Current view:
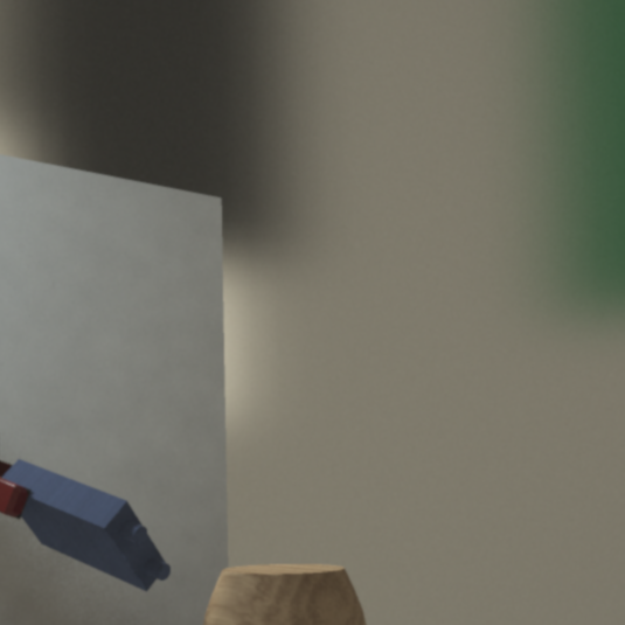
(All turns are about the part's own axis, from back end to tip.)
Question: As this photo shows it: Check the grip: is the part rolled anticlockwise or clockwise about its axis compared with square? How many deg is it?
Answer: 28° clockwise
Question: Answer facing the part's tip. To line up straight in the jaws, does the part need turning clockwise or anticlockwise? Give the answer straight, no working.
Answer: anticlockwise
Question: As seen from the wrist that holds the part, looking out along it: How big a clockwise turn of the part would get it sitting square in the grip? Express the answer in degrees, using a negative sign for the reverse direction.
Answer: 28
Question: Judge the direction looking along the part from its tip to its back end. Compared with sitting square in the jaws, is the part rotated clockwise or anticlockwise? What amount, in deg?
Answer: 28° clockwise
